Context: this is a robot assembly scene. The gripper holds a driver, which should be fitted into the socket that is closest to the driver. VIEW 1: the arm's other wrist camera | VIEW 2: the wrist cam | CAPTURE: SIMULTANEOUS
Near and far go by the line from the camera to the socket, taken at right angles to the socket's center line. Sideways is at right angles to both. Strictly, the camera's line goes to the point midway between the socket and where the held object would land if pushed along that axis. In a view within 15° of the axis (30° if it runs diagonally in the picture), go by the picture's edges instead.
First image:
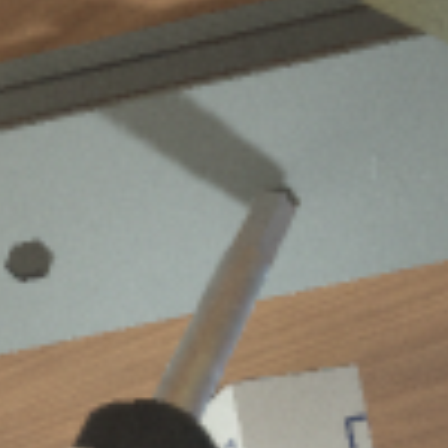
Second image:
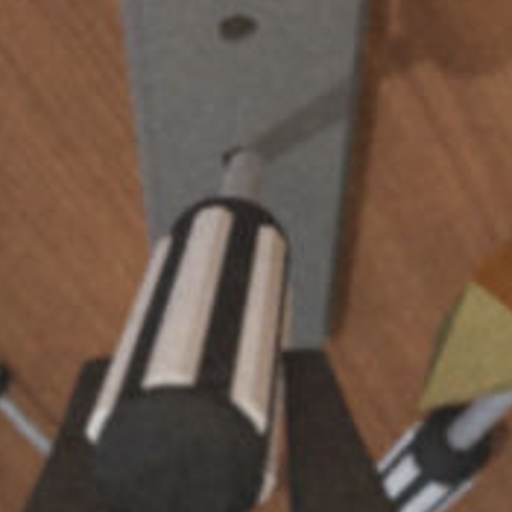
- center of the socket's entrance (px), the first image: (274, 208)
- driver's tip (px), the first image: (273, 206)
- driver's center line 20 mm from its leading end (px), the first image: (215, 326)
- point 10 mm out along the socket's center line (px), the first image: (292, 256)
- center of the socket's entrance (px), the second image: (239, 159)
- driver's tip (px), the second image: (247, 164)
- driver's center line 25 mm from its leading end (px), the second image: (236, 216)
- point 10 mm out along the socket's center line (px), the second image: (242, 204)
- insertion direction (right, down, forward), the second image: [0.00, -0.87, 0.49]
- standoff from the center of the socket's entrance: 1.5 mm
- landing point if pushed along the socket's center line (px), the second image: (247, 157)
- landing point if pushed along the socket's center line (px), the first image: (270, 199)

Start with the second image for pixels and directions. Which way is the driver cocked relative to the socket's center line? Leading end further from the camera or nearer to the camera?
further

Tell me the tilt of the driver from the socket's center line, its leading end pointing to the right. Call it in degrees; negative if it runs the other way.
+5

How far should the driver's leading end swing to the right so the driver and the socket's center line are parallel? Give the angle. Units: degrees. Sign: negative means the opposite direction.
-5

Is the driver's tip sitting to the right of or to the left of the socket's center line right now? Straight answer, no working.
right

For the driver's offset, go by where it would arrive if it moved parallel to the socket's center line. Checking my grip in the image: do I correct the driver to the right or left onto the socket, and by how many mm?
Left, 1.4 mm

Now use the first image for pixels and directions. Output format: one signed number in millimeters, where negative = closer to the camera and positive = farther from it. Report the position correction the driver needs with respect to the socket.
1.4

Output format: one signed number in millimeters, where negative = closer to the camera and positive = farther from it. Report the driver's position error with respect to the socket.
-1.4
